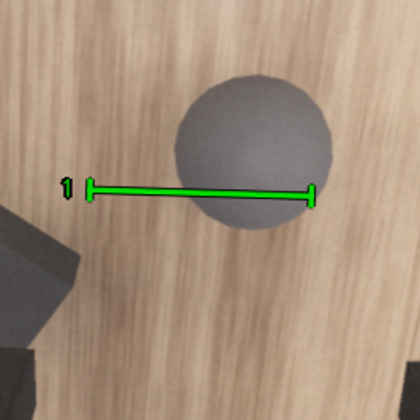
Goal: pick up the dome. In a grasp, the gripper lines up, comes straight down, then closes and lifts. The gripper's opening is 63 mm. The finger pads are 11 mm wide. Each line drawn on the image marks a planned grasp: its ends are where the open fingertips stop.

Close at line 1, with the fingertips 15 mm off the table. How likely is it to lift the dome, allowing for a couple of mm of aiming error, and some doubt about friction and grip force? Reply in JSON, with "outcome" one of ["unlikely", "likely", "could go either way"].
{"outcome": "unlikely"}
